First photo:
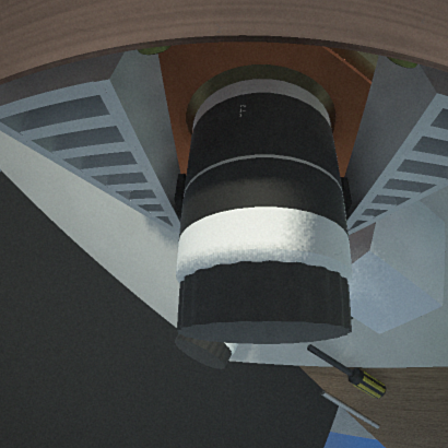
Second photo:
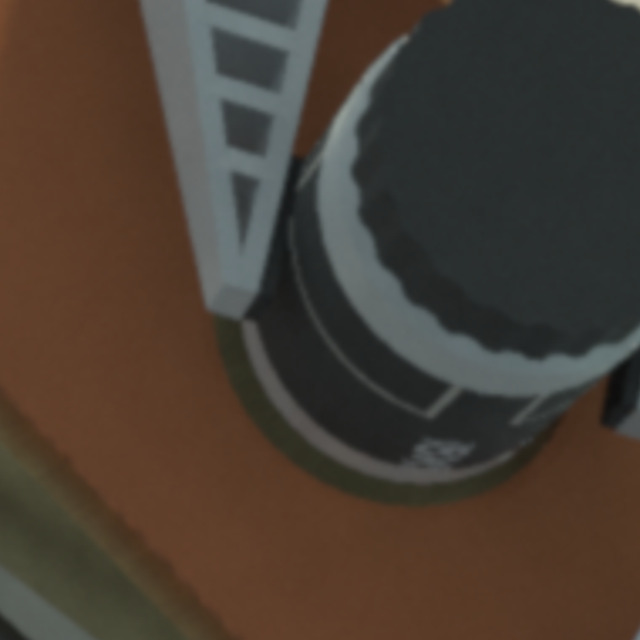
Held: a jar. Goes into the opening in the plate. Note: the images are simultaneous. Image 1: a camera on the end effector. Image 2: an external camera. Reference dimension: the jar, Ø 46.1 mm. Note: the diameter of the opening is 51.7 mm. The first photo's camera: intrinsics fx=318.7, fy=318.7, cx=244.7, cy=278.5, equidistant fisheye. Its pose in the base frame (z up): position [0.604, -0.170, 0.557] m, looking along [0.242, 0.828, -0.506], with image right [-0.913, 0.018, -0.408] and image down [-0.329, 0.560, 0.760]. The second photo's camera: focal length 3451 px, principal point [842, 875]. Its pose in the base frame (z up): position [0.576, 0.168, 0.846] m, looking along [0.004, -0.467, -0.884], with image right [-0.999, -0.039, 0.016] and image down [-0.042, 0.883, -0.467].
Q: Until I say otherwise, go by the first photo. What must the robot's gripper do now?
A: It's lined up and straight, so guide it straight in.
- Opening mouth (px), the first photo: [261, 127]
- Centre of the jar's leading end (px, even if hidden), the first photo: [262, 127]
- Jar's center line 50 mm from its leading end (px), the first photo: [264, 265]
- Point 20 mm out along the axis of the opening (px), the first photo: [262, 172]
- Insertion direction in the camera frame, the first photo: [0.01, -0.95, 0.30]
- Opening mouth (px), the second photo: [403, 319]
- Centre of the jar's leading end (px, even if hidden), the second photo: [405, 321]
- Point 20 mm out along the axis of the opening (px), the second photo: [443, 275]
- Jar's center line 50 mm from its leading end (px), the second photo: [511, 203]
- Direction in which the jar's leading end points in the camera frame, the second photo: [-0.38, 0.14, 0.92]
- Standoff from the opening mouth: 0.2 mm
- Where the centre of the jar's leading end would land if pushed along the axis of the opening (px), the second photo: [405, 321]
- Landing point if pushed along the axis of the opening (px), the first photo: [262, 127]
